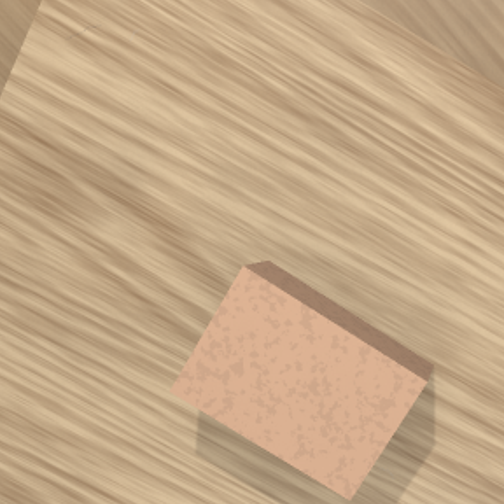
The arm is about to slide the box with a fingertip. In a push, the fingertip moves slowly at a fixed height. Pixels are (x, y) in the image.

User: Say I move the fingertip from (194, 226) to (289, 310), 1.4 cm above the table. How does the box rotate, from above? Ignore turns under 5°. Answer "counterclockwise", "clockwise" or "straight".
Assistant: clockwise
